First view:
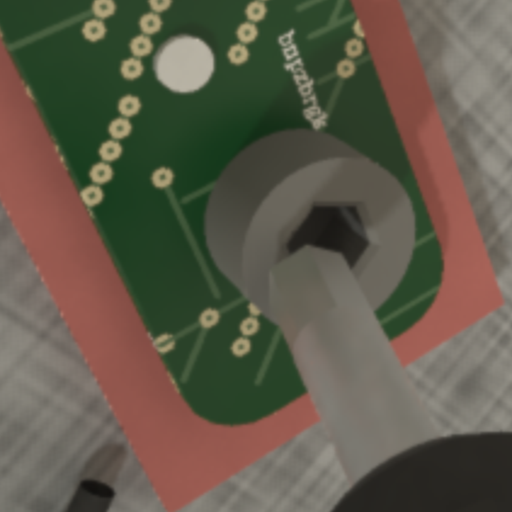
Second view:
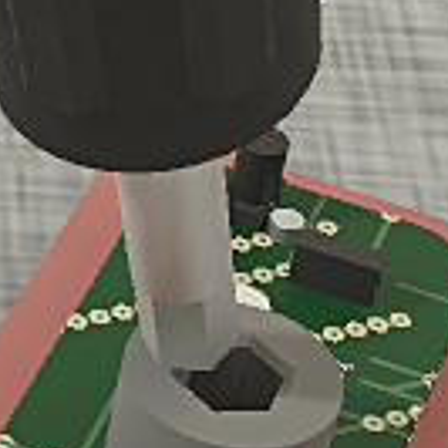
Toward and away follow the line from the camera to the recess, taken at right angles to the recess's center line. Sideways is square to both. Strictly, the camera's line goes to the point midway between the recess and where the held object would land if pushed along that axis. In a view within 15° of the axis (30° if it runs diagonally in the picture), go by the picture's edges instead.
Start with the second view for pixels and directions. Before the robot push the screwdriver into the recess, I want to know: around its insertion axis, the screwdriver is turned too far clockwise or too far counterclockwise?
Too far clockwise
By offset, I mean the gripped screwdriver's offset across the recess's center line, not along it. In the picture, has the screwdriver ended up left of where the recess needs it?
Yes
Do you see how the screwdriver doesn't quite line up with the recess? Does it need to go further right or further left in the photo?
It needs to go further right.
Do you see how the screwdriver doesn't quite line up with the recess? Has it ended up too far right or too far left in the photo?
It's ended up too far left.
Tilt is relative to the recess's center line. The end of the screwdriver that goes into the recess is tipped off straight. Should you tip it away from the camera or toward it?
toward
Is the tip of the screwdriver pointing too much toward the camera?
No
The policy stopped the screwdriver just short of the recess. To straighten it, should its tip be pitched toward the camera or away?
Its tip should be pitched toward the camera.
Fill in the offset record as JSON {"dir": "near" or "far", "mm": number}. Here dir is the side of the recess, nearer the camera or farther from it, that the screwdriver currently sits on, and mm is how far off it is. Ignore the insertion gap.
{"dir": "far", "mm": 0.6}
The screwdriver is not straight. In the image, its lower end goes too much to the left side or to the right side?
right
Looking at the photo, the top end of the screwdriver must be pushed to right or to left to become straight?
right
